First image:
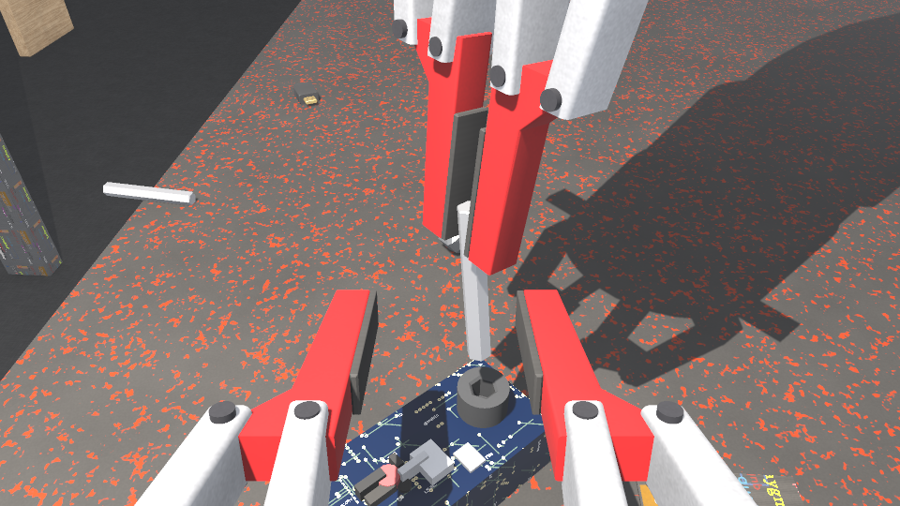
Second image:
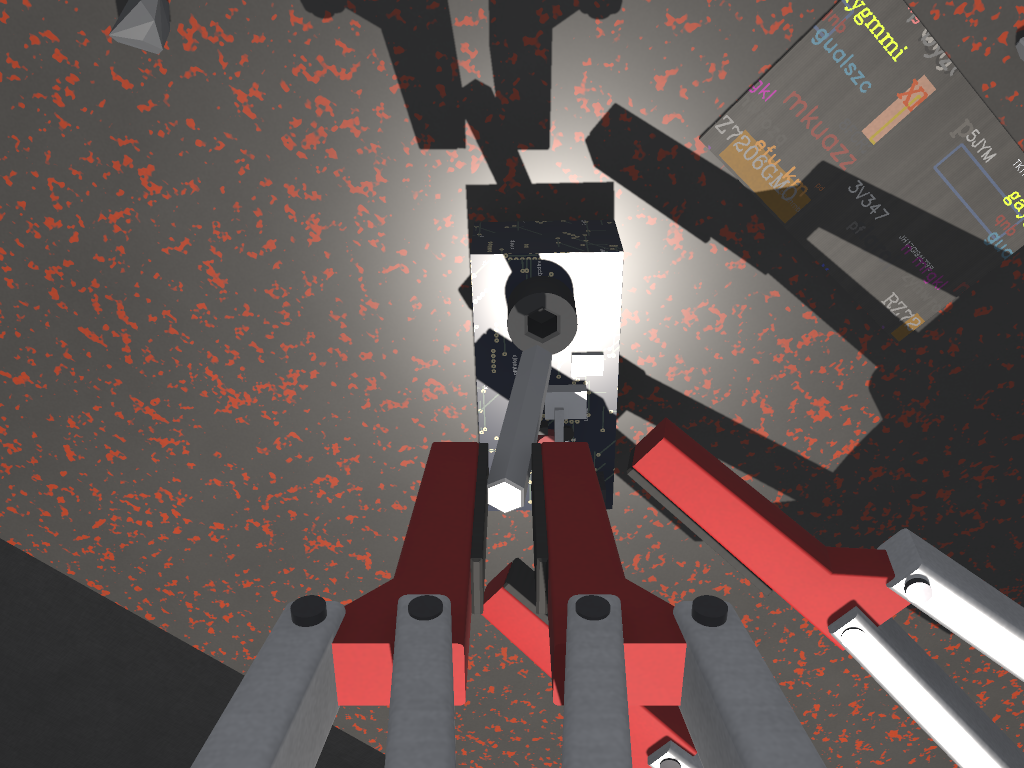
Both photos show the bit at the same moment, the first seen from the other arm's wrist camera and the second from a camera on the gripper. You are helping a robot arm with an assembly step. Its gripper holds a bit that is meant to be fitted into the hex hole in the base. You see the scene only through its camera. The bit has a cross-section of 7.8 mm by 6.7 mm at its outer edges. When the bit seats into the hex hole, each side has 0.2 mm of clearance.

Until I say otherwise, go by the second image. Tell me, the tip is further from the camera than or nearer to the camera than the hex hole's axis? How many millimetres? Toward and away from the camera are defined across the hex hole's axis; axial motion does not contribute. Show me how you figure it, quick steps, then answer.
The second image: tip at [537, 359], hex hole at [542, 325]
The first image: tip at [479, 354], hex hole at [483, 386]
Let g be the gap along the axis, d the offset away from the second image's camera, and s the offset to the right in the second image
s ≈ -1.6 mm
In the second image it looks 7.6 mm out along the axis: 0.44 g + 0.9 d + 0.01 s = 7.6
In the first image it looks 9.9 mm out along the axis: 0.64 g - 0.57 d - 0.52 s = 9.9
Solving: g = 15.1 mm, d = 1.1 mm
So: further, 1.1 mm
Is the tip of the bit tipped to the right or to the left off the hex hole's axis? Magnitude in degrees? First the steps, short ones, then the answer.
Tip at [537, 359]
50 mm back along its center line: [506, 489]
If it were straight, that would be at [542, 492]
The difference has a component of 36.0 px to the left
At about 5.63 px/mm, that's 36.0 / 5.63 = 6.4 mm
Its tail end leans asin(6.4 / 50) = 7° that way, so its tip points to the right
So: right, 7 degrees
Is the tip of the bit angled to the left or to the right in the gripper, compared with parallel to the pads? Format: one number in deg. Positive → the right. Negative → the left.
8
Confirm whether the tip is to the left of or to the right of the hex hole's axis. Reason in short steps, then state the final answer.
Tip at [537, 359], hex hole at [542, 325]
Gap along the axis ≈ 15.2 mm
Pushed straight in, it lands at [535, 329]
Its miss has a component of 6.6 px to the left
Scale that way ≈ 4.12 px/mm
Offset = 6.6 / 4.12 = 1.6 mm
So: left
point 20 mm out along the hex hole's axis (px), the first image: [485, 344]
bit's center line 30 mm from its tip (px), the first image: [474, 275]
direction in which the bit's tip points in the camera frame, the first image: [0.07, 0.84, 0.53]
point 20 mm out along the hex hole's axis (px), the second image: [544, 364]
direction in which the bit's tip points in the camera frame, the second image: [0.13, -0.49, 0.86]
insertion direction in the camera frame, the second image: [0.01, -0.50, 0.87]
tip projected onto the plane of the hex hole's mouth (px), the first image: [477, 385]
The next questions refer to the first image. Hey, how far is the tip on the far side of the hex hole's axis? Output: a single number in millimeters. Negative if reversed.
0.3
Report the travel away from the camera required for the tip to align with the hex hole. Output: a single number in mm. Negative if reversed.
-0.3
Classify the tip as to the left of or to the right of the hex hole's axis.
left
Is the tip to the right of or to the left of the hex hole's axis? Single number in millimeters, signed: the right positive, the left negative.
-1.9
